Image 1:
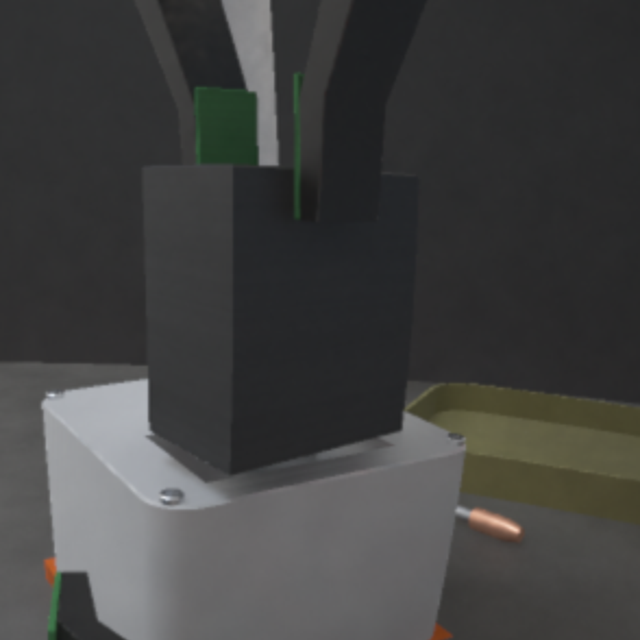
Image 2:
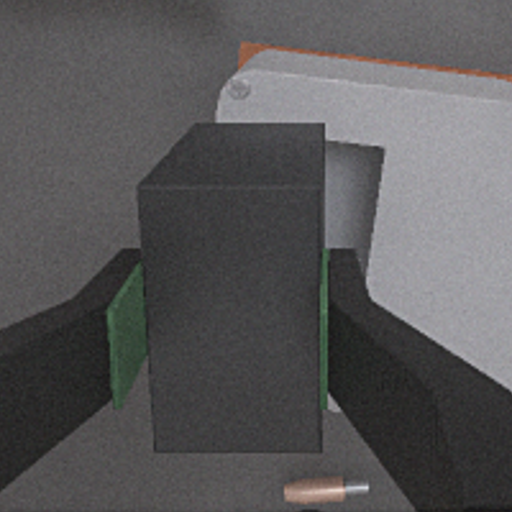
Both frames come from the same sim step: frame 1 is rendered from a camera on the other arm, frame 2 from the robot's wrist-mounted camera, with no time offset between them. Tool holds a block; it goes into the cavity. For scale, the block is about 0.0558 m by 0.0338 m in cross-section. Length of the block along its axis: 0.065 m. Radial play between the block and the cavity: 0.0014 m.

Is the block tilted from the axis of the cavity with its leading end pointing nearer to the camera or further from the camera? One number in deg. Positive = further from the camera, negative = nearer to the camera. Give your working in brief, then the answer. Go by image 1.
If it were straight, the block would be seen about 71° from end-on
It's seen about 70° from end-on
Its rear end leans 71 - 70 = 1° nearer to the camera, so its leading end points further from the camera
So: 1
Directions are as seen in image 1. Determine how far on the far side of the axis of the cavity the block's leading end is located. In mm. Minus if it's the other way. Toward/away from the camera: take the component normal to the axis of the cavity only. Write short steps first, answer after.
Image 1: leading end at (278, 431), cavity at (270, 440)
Image 2: leading end at (262, 223), cavity at (307, 239)
Let g be the gap along the axis, d the offset away from image 1's camera, and s the offset to the right in image 1
s ≈ 2.2 mm
In image 1 it looks 2.3 mm out along the axis: 0.94 g + 0.34 d = 2.3
In image 2 it looks -12.4 mm across the axis (right is positive): 0.81 d - 0.59 s = -12.4
Solving: g = 7.4 mm, d = -13.7 mm
So: -13.7
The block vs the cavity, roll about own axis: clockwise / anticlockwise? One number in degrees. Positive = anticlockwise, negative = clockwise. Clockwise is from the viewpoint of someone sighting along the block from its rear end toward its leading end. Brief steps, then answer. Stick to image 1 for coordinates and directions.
Across its leading end, its midline runs from (188, 452) to (354, 414)
Matched to the cavity, that would run from (180, 447) to (363, 417)
So it's rolled about 7° anticlockwise
So: 7
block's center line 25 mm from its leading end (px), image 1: (282, 333)
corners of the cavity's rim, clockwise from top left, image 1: (144, 435), (318, 407), (395, 445), (205, 483)
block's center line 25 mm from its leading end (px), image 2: (253, 254)
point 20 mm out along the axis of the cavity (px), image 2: (305, 264)
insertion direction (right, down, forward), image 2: [-0.01, -0.25, 0.97]
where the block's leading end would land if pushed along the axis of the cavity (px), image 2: (264, 215)
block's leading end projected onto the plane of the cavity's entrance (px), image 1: (277, 459)
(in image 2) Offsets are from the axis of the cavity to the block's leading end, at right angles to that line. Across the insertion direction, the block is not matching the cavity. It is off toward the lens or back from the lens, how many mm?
Toward the lens, 5.2 mm.
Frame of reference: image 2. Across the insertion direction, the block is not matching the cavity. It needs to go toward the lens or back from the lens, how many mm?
Back from the lens, 5.2 mm.
